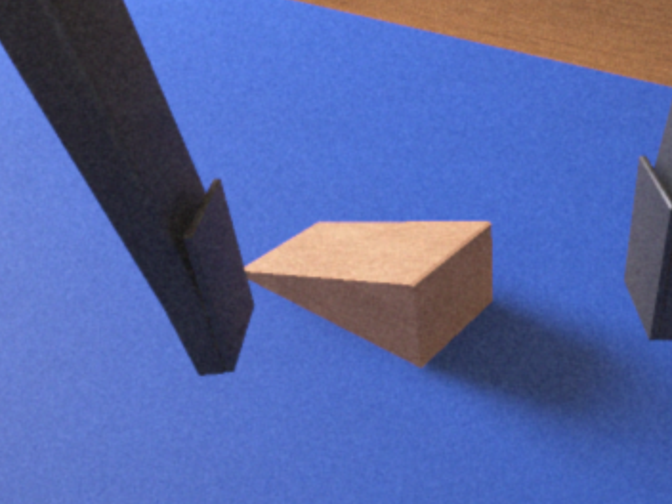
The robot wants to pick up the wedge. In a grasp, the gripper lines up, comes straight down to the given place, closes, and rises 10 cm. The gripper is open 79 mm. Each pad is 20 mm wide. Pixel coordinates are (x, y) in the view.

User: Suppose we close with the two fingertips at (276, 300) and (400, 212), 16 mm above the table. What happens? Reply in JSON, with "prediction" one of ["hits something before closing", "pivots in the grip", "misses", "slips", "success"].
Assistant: {"prediction": "success"}
